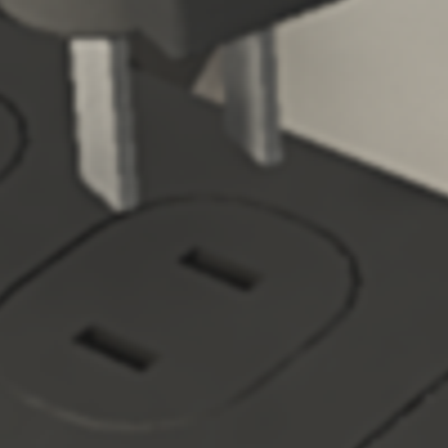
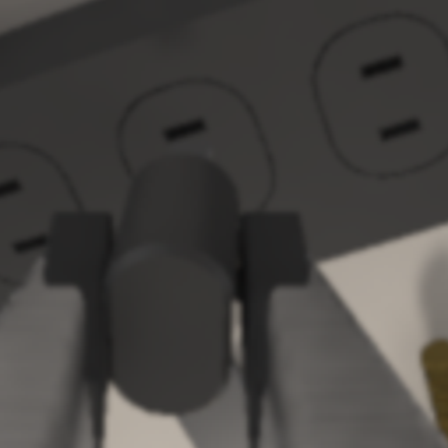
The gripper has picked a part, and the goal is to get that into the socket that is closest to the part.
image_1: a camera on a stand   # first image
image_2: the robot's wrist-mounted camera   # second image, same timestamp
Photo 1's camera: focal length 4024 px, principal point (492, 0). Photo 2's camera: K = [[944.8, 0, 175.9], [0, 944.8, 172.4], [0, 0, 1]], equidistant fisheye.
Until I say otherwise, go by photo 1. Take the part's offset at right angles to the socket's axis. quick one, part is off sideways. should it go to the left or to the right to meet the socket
to the left
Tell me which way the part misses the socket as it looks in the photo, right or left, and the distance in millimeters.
Right, 2 millimeters
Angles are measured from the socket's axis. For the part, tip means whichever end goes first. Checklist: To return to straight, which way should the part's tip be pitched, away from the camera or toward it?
The tip should be pitched 5° away from the camera.
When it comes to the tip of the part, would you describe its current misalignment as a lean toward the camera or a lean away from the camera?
Toward
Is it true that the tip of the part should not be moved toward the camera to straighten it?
Yes
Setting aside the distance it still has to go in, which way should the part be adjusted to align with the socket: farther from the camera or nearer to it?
Nearer
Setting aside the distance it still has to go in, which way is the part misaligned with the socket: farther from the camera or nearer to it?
Farther
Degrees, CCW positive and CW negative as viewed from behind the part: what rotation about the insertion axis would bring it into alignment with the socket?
21°
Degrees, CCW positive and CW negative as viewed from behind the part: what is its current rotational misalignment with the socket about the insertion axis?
-21°
